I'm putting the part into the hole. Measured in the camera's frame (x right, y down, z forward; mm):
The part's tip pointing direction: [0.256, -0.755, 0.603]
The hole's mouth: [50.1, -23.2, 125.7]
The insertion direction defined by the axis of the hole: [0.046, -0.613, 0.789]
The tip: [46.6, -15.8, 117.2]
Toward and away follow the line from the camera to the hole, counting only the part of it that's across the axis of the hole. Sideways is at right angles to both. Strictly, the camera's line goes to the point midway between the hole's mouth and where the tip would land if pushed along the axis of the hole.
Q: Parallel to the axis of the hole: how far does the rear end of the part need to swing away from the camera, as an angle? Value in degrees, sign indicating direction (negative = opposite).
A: -3
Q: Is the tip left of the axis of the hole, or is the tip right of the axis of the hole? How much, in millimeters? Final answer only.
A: left, 2.8 mm
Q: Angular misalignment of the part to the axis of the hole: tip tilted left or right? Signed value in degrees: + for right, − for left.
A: +18
